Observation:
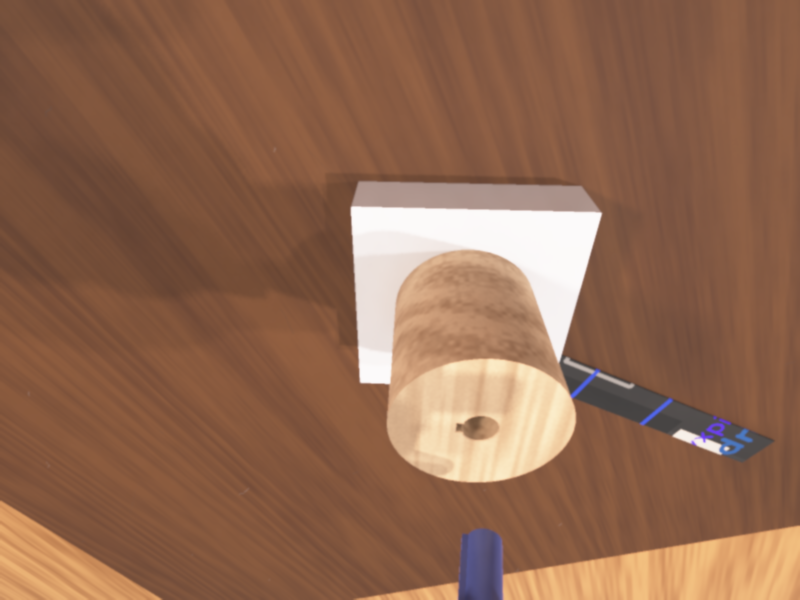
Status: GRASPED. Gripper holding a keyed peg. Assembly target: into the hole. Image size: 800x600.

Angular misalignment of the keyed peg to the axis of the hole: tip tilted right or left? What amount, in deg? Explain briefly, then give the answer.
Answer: Tip at [484, 539]
10 mm back along its center line: [483, 583]
If it were straight, that would be at [490, 588]
The difference has a component of 5.7 px left
At about 5.02 px/mm, that's 5.7 / 5.02 = 1.1 mm
Its rear end leans asin(1.1 / 10) = 6° that way, so its tip points right
Answer: 6° right
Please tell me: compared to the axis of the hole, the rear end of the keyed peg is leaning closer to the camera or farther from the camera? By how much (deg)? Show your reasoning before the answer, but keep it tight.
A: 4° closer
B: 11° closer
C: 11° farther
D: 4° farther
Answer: If it were straight, the keyed peg would be seen about 63° from end-on
It's seen about 52° from end-on
Its rear end leans 63 - 52 = 11° closer to the camera, so its tip points farther from the camera
Answer: B
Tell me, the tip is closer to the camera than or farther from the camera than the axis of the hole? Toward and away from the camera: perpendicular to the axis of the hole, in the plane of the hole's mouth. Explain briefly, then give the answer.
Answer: Tip at [484, 539], hole at [480, 429]
Gap along the axis ≈ 16.9 mm
Pushed straight in, it lands at [476, 471]
Its miss has a component of 41.7 px farther from the camera
Scale that way ≈ 2.61 px/mm
Offset = 41.7 / 2.61 = 16.0 mm
Answer: Farther
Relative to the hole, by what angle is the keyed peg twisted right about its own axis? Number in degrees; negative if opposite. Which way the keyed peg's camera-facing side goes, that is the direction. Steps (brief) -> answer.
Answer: Across its tip, its midline runs from [464, 535] to [504, 542]
Matched to the hole, that would run from [464, 535] to [504, 542]
So it's rolled about 0°
Answer: 0
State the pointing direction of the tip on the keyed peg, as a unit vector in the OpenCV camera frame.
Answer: [0.19, -0.42, 0.89]
